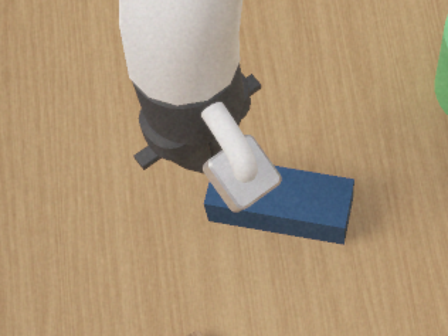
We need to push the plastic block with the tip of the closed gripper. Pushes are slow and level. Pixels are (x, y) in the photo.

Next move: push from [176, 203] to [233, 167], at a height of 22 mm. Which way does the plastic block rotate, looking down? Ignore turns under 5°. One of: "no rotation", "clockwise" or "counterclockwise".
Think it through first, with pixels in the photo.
In the photo, it goes mostly right.
The center of mass is at [280, 200].
The push's line passes above the center of mass.
Pushing right, above the center of mass, turns it clockwise.
Answer: clockwise
